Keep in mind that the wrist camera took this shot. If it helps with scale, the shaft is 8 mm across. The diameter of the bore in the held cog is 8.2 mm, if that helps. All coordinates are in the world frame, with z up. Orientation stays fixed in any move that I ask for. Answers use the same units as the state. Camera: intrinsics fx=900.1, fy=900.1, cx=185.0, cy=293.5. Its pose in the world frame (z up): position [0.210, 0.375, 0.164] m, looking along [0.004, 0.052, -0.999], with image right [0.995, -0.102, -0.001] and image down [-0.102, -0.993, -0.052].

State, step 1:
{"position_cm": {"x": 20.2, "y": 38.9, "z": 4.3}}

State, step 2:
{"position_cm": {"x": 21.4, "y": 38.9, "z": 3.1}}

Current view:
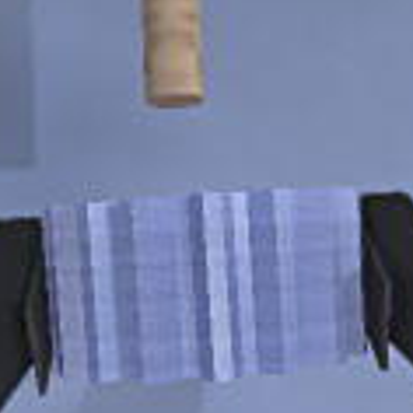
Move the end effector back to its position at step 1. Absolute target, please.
{"x": 20.2, "y": 38.9, "z": 4.3}
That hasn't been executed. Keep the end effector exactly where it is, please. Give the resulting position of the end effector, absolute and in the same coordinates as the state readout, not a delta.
{"x": 21.4, "y": 38.9, "z": 3.1}
